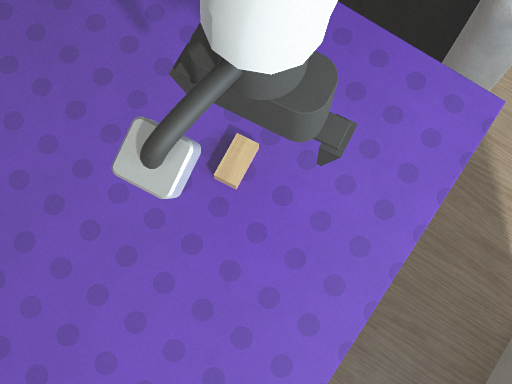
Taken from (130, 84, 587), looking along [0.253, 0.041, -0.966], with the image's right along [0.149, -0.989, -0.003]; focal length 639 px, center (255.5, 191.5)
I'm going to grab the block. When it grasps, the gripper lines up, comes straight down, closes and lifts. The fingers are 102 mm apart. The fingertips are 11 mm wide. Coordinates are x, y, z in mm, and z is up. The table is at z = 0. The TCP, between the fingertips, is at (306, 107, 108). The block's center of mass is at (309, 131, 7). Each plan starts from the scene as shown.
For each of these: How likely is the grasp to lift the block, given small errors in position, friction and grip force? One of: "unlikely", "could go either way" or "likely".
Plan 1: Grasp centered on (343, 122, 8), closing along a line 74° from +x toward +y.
unlikely
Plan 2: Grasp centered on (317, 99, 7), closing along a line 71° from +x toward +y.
unlikely
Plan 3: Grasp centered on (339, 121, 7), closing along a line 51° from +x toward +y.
unlikely
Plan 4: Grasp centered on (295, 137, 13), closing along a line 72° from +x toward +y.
could go either way
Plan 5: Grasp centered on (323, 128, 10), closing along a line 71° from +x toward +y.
likely
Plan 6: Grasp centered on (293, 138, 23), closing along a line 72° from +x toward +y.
unlikely
